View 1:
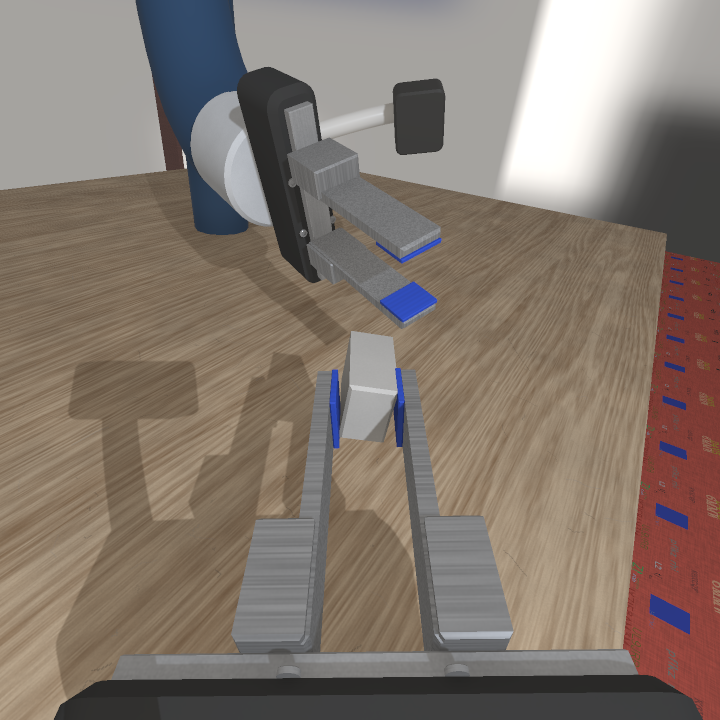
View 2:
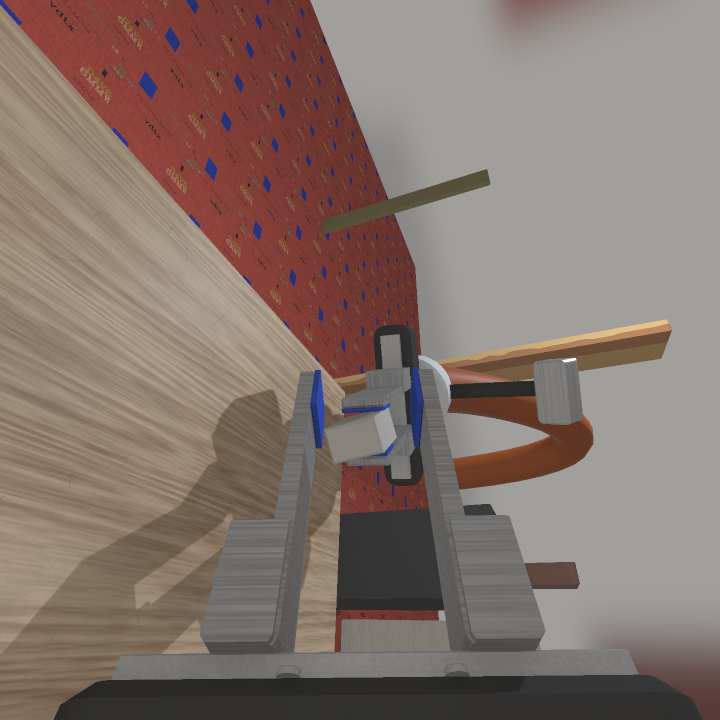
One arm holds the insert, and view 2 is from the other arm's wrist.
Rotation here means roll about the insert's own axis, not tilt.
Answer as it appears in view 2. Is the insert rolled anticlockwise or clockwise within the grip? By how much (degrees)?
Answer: anticlockwise, 11.5°

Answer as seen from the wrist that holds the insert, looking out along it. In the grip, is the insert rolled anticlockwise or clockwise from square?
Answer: clockwise

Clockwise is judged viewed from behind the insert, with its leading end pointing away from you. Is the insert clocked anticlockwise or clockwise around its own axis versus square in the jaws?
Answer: clockwise

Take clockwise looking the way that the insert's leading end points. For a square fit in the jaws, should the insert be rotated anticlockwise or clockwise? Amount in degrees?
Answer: anticlockwise, 11.5°
